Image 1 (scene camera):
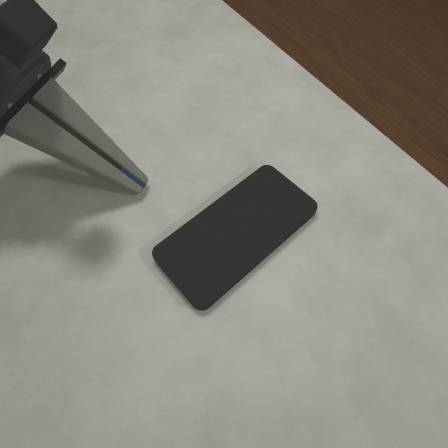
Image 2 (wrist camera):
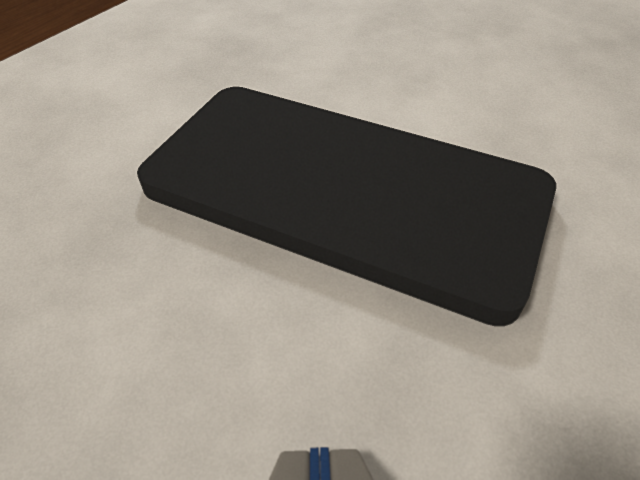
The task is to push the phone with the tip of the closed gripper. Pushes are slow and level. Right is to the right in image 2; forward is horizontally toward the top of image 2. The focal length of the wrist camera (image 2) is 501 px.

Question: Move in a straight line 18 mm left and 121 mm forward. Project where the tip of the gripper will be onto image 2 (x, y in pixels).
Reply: [274, 143]

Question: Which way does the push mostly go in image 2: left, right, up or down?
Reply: up

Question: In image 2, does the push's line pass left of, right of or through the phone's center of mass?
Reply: Left of it

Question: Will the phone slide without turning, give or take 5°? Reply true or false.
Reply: false
